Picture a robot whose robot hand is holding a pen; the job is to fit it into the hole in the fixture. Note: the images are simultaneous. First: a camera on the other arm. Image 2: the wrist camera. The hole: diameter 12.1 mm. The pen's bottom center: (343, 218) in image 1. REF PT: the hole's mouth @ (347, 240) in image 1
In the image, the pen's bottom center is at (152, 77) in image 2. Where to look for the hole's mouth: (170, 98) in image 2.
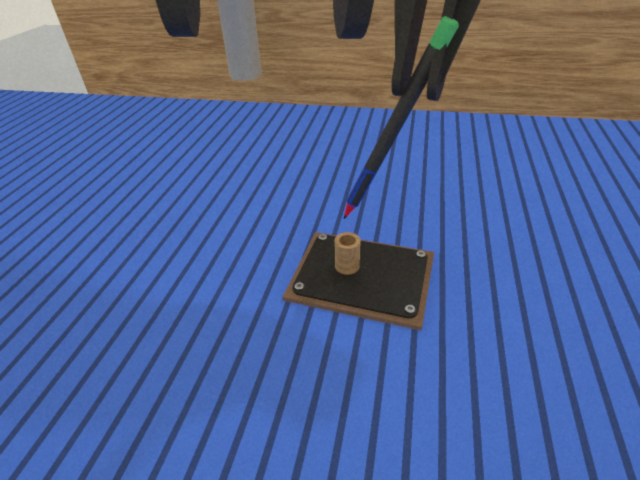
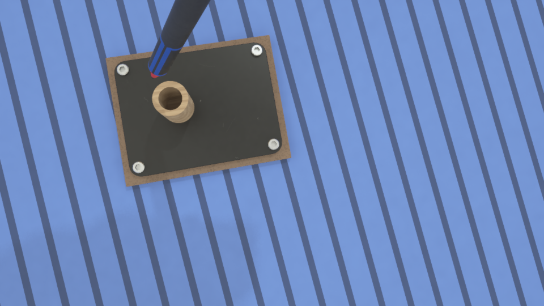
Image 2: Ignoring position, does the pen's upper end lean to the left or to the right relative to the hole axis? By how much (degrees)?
right, 22 degrees

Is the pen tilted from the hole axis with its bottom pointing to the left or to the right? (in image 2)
left

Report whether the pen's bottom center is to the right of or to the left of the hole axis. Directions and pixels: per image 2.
left

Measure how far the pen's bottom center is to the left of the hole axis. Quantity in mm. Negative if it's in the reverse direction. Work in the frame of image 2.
6

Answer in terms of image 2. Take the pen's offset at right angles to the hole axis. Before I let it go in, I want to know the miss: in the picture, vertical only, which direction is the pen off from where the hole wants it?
Up

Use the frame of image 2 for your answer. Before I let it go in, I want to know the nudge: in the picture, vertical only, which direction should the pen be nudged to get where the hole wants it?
Down

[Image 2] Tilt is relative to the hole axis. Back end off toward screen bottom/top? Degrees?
Toward screen top, 5°

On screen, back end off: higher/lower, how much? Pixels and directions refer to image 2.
Higher, 5°
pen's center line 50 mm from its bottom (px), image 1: (373, 163)
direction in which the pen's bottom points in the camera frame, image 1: [-0.33, 0.65, 0.69]
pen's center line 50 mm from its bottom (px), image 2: (175, 33)
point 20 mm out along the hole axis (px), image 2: (162, 89)
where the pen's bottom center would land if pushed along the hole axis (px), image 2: (158, 84)
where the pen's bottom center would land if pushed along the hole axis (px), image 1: (343, 232)
